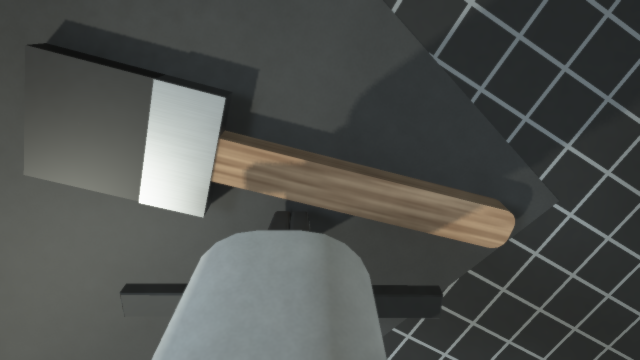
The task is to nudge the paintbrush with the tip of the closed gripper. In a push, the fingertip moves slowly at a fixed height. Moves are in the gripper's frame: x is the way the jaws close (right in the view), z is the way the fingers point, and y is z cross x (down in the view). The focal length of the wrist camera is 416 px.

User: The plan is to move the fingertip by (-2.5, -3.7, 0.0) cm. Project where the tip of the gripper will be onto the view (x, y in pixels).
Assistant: (227, 147)

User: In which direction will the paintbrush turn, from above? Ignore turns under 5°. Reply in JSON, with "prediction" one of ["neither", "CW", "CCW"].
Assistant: {"prediction": "CCW"}
